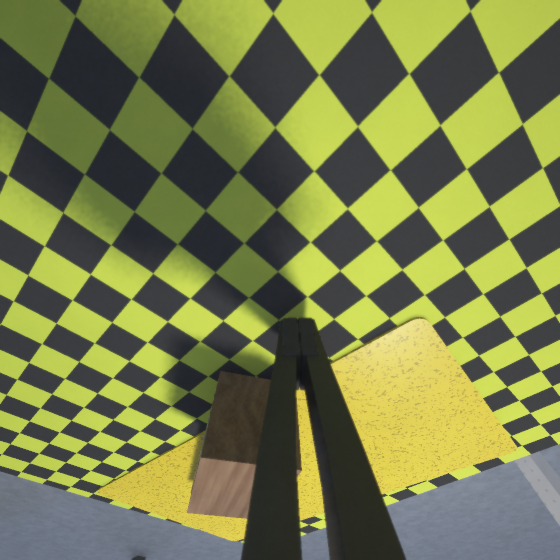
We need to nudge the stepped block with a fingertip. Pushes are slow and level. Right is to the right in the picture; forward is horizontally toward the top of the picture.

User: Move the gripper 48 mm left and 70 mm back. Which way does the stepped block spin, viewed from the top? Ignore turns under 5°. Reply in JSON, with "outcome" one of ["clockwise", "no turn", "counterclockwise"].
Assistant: {"outcome": "counterclockwise"}

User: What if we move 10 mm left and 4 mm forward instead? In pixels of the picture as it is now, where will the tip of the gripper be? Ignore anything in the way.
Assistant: (279, 330)

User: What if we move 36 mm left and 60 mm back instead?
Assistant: (242, 400)

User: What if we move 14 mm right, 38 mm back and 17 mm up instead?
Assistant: (319, 402)

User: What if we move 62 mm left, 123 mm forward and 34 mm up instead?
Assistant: (45, 28)

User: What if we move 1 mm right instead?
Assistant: (299, 335)

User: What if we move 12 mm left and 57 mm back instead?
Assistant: (277, 397)
